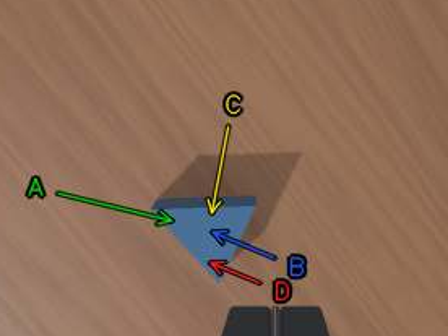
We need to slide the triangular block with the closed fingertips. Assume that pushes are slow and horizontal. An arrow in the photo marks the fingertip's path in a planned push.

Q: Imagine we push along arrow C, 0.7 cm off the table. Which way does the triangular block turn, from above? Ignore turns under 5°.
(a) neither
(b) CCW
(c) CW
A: a
